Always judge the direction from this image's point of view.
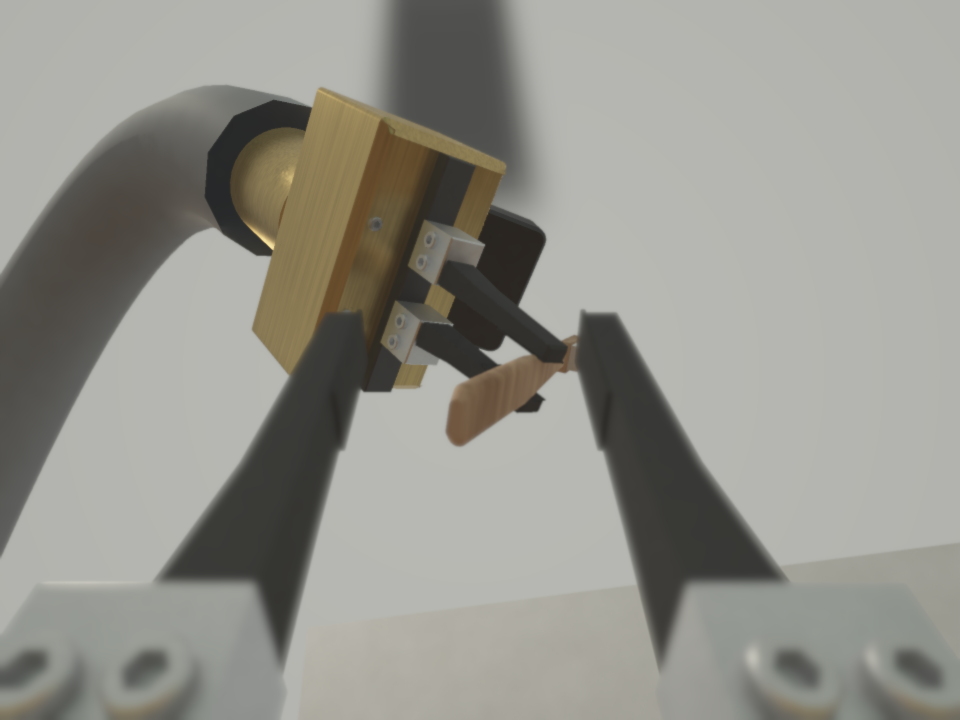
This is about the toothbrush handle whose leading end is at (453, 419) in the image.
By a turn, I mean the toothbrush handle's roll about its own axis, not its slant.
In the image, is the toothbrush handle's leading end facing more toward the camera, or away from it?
Toward
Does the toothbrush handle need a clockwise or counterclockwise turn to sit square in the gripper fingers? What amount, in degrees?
15.5 deg clockwise
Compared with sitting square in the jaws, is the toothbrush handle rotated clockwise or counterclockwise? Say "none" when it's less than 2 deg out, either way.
Counterclockwise
